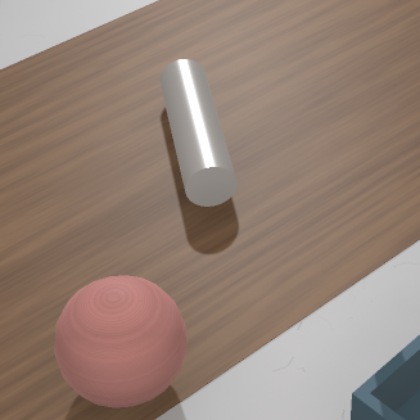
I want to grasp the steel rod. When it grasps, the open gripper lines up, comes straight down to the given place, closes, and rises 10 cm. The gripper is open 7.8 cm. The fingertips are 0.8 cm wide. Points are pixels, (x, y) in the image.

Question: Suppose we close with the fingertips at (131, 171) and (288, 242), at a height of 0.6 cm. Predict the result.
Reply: A finger catches its edge, and pushes it aside.
